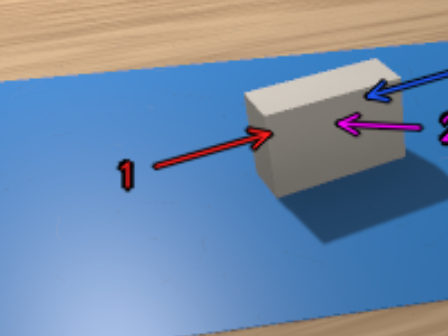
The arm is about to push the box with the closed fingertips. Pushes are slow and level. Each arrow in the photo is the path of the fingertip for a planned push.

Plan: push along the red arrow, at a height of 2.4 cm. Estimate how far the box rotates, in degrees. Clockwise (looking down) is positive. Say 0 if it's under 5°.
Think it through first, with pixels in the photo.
The push goes from [155, 166] to [268, 133].
In the photo, it goes mostly right.
The center of mass is at [327, 126]. Projected to the push's height, it's at [327, 120].
The push's line passes through the center of mass.
Pushing right, through the center of mass, slides it with almost no turn.
Answer: 0
